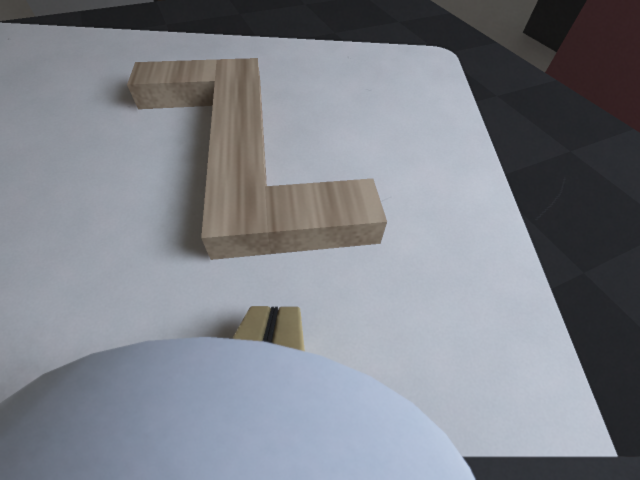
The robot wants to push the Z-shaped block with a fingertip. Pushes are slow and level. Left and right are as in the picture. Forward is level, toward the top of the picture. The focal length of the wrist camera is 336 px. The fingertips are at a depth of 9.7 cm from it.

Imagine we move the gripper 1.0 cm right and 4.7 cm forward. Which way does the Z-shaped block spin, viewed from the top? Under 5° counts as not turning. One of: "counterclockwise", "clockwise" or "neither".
counterclockwise

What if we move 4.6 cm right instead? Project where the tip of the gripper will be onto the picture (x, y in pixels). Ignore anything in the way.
[431, 327]

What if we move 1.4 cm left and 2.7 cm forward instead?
[239, 248]
